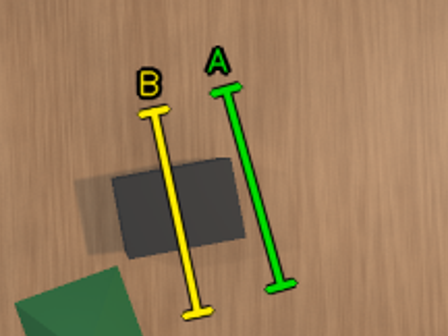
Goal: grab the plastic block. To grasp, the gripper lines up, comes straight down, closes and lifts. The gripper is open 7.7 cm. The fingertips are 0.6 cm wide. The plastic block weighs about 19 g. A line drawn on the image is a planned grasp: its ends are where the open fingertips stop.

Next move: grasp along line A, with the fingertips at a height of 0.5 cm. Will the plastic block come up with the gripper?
No.
